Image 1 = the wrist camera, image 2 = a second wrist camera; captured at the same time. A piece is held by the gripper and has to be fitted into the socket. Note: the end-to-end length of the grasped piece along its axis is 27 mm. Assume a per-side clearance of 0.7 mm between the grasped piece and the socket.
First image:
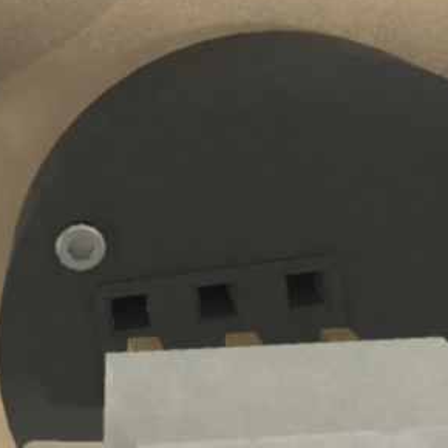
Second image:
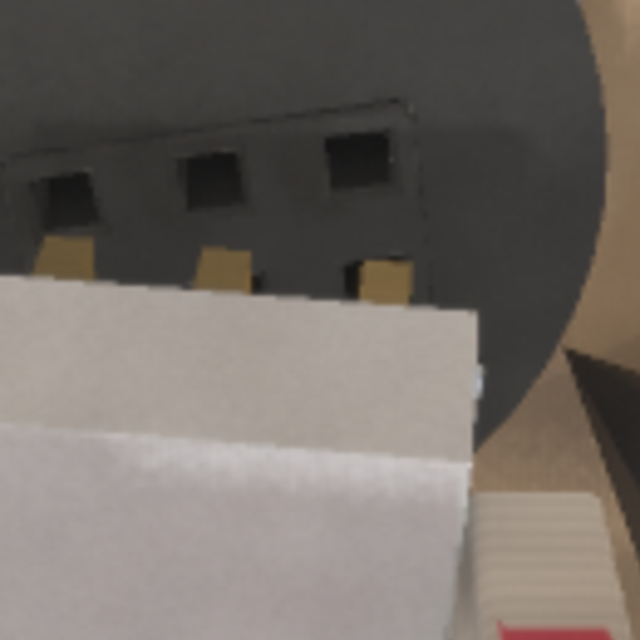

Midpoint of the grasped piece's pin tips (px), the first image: (237, 391)
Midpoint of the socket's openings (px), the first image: (223, 343)
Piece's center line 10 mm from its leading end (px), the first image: (265, 441)
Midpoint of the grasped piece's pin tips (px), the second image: (227, 333)
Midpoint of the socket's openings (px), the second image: (222, 248)
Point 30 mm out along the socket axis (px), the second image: (221, 487)
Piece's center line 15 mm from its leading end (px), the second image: (200, 460)
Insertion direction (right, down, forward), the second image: [0.00, -0.67, 0.74]
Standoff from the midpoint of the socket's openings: 11.7 mm
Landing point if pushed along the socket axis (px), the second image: (227, 249)
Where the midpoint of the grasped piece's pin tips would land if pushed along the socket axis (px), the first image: (220, 343)
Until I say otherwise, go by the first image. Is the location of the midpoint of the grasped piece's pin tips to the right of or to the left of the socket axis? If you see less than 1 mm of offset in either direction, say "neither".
neither
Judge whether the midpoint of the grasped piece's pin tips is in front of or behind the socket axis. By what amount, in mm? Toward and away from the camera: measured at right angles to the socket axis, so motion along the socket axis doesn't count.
In front, 0.2 mm
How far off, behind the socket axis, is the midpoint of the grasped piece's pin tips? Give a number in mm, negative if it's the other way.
-0.2
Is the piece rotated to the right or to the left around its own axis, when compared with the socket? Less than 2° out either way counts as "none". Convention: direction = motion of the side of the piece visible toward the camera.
Right
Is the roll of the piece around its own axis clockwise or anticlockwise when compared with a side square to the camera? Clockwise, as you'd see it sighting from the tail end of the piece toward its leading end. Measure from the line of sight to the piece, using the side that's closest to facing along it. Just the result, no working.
Clockwise
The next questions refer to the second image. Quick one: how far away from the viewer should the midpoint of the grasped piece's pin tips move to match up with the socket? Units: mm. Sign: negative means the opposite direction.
-0.1
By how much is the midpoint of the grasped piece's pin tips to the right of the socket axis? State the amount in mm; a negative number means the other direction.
+0.4
